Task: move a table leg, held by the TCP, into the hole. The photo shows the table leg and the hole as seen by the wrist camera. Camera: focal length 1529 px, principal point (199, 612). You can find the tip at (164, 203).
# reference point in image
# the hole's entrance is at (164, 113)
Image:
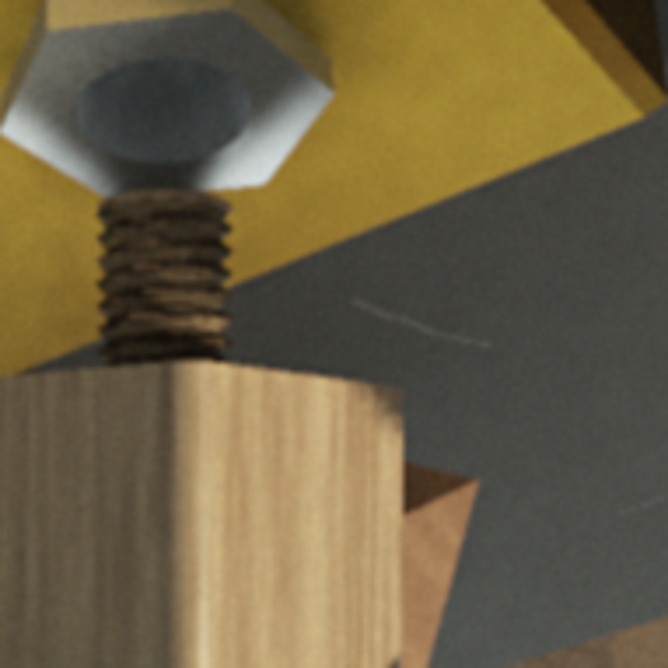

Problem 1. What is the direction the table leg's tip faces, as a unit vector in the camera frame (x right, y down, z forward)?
[0.00, -1.00, -0.06]

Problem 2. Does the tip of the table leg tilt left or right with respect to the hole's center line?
right

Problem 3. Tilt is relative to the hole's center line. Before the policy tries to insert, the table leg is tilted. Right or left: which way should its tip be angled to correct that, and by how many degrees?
Left, 2 degrees

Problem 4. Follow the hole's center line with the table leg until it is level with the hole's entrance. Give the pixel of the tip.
(163, 175)

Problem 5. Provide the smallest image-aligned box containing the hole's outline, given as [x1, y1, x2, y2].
[77, 58, 252, 162]

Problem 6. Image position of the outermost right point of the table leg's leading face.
(231, 203)

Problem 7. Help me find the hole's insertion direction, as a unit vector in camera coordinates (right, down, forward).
[-0.03, -0.96, 0.28]

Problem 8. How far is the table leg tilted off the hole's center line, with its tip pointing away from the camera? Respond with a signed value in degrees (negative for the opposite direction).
-20

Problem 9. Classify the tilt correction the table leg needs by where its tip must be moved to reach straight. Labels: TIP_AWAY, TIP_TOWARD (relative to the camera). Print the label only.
TIP_AWAY

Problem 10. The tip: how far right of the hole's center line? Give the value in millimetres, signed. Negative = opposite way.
-0.2

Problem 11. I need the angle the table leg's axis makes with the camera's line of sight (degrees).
78 degrees

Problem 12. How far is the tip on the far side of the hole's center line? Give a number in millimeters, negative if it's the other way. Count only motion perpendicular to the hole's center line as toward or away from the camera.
+6.0

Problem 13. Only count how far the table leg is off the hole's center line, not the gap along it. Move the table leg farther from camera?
No
